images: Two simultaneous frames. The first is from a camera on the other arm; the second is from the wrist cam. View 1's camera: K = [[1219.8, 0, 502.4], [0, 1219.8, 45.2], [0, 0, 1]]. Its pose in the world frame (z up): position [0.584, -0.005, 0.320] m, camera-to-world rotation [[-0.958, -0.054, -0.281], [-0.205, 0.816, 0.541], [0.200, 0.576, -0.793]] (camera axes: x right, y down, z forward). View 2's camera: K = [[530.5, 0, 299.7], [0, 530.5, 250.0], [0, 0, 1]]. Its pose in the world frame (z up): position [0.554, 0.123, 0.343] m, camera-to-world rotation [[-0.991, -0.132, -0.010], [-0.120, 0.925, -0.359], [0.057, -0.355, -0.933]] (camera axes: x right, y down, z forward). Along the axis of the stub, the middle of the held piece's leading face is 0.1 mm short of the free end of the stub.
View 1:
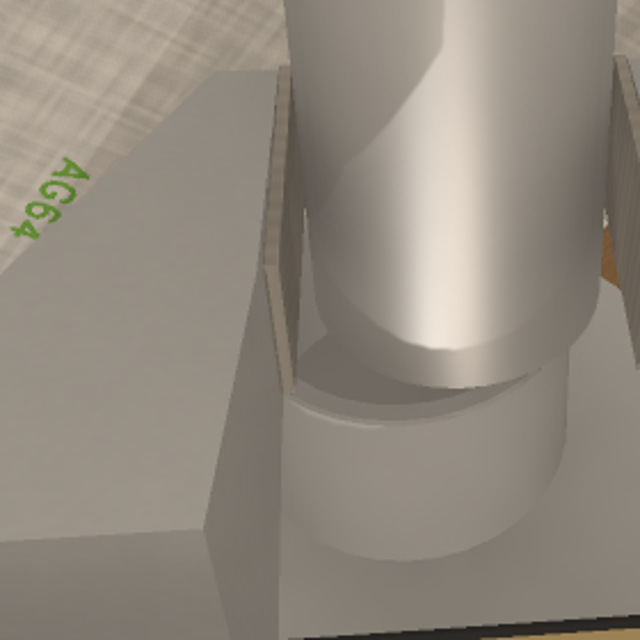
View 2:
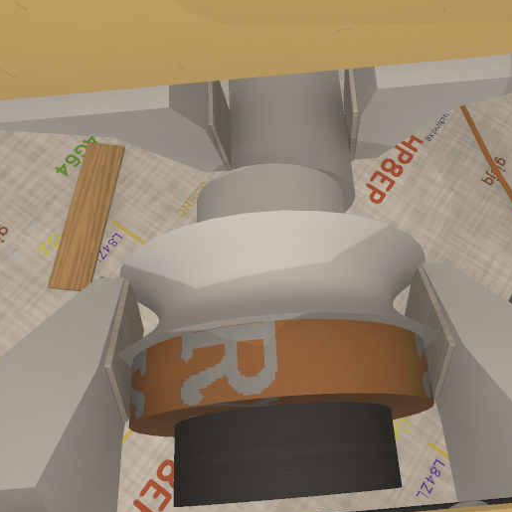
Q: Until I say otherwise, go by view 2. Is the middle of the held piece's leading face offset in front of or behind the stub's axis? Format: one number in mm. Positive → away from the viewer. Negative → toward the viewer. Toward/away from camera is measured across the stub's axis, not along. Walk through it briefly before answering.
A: View 2: leading end at (270, 202), stub at (294, 201)
View 1: leading end at (404, 290), stub at (457, 279)
Let g be the gap along the axis, d the offset away from view 2's camera, and s the offset to the right in view 2
s ≈ -4.9 mm
In view 2 it looks -0.2 mm out along the axis: 0.87 g + 0.49 d + 0.01 s = -0.2
In view 1 it looks 0.9 mm out along the axis: 0.73 g - 0.68 d - 0.07 s = 0.9
Solving: g = 0.2 mm, d = -0.6 mm
Answer: -0.6
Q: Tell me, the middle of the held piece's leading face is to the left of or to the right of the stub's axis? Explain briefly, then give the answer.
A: Leading end at (270, 202), stub at (294, 201)
Gap along the axis ≈ 0.1 mm
Pushed straight on, it lands at (270, 202)
Its miss has a component of 23.5 px to the left
Scale that way ≈ 4.76 px/mm
Offset = 23.5 / 4.76 = 4.9 mm
Answer: Left
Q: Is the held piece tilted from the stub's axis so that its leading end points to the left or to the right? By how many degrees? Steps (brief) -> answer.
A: Leading end at (270, 202)
50 mm back along its center line: (286, 457)
If it were straight, that would be at (286, 457)
The difference has a component of 0.0 px to the left
At about 5.86 px/mm, that's 0.0 / 5.86 = 0.0 mm
Its tail end leans asin(0.0 / 50) = 0° that way
Answer: 0°
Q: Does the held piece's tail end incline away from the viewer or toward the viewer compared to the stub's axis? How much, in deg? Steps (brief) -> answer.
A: If it were straight, the held piece would be seen about 61° from end-on
It's seen about 61° from end-on
Its tail end leans 61 - 61 = 0°
Answer: 0°
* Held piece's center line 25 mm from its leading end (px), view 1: (414, 472)
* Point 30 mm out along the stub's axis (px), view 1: (462, 492)
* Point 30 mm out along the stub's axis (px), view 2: (305, 341)
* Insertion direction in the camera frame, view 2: [-0.08, -0.91, 0.41]
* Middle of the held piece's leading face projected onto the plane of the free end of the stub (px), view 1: (404, 289)
